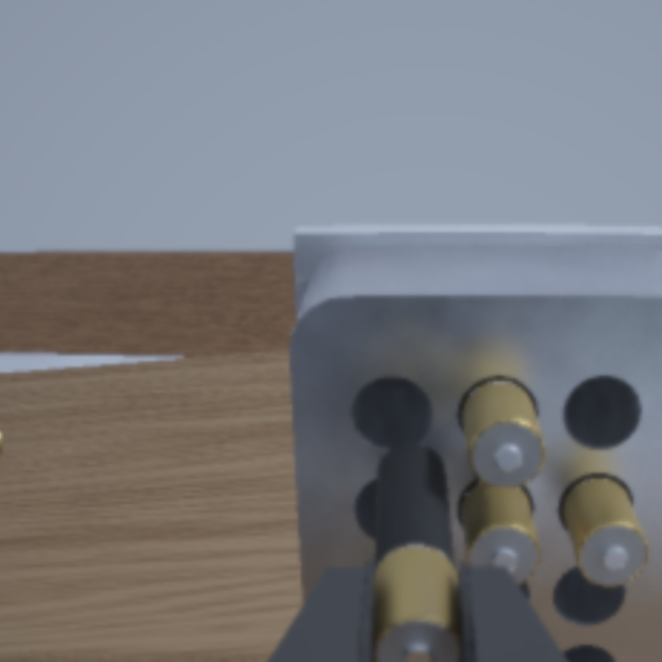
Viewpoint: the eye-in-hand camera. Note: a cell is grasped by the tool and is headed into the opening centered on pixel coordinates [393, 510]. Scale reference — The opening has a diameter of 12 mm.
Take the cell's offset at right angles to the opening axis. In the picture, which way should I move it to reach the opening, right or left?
left
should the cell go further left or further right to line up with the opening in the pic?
further left
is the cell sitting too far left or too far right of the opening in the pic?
too far right
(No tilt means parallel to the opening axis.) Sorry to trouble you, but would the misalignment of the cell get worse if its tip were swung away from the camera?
No
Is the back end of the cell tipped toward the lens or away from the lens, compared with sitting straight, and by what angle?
Away from the lens, 3.9°
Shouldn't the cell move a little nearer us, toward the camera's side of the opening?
No
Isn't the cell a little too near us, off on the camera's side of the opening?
Yes
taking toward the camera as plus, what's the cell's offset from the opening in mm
+6 mm
